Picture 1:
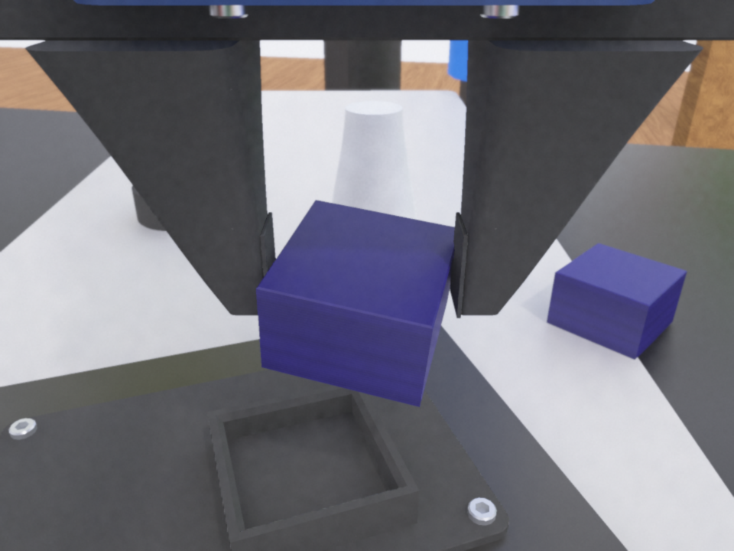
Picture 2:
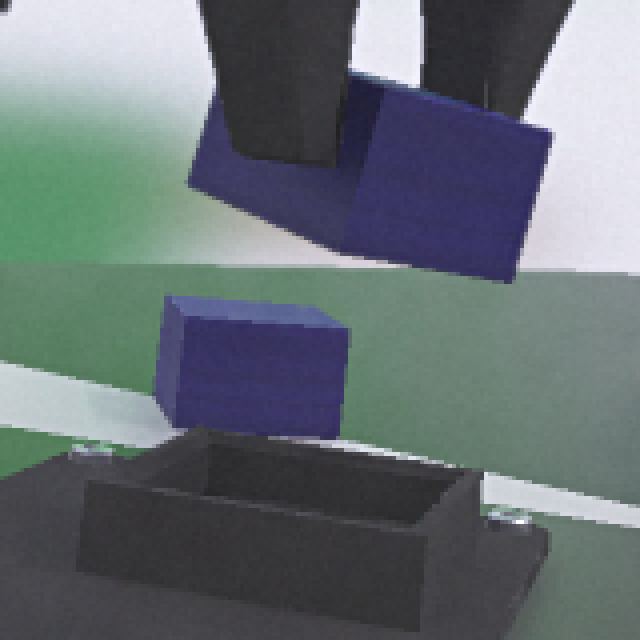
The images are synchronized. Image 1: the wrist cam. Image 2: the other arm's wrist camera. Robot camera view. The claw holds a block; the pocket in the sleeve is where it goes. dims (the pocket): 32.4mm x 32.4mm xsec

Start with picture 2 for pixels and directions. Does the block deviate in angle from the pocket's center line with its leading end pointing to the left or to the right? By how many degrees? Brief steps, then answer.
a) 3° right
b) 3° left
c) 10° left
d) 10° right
Leading end at [348, 235]
20 mm back along its center line: [391, 86]
If it were straight, that would be at [364, 81]
The difference has a component of 26.9 px to the right
At about 7.64 px/mm, that's 26.9 / 7.64 = 3.5 mm
Its top leans asin(3.5 / 20) = 10° that way, so its leading end points to the left
So: c

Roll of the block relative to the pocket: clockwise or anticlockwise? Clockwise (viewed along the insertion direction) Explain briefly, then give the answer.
Across its leading end, its midline runs from [257, 218] to [430, 250]
Matched to the pocket, that would run from [317, 241] to [374, 229]
So it's rolled about 34° clockwise
So: clockwise

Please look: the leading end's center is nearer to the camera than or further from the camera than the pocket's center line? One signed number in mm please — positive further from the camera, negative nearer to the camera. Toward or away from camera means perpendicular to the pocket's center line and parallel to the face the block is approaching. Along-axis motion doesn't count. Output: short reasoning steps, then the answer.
Picture 2: leading end at [348, 235], pocket at [299, 474]
Picture 1: leading end at [361, 333], pocket at [305, 448]
Let g be the gap along the axis, d the offset away from picture 2's camera, and s the offset to the right in picture 2
s ≈ 2.8 mm
In picture 2 it looks 29.9 mm out along the axis: 0.98 g + 0.2 d = 29.9
In picture 1 it looks 13.1 mm across the axis (right is positive): 0.91 d + 0.42 s = 13.1
Solving: g = 27.8 mm, d = 13.1 mm
So: 13.1

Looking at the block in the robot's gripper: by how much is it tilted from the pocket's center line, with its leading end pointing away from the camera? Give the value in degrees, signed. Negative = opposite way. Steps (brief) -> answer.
If it were straight, the block would be seen about 86° from end-on
It's seen about 83° from end-on
Its top leans 86 - 83 = 3° nearer to the camera, so its leading end points further from the camera
So: 3

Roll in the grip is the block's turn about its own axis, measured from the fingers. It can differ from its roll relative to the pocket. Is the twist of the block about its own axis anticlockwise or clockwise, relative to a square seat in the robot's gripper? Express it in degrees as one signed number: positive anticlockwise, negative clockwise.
-16
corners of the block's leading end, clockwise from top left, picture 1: [314, 274], [447, 303], [419, 408], [261, 368]
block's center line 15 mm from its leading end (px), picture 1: [365, 277]
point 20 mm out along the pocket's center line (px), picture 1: [300, 376]
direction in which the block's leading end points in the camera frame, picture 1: [-0.05, 0.78, 0.62]
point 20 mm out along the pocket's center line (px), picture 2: [317, 305]
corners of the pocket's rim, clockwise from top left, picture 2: [123, 478], [212, 433], [454, 471], [404, 525]
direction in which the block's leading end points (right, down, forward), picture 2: [-0.28, 0.96, -0.08]
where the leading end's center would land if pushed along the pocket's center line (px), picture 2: [324, 455]
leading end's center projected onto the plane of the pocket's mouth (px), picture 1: [361, 434]
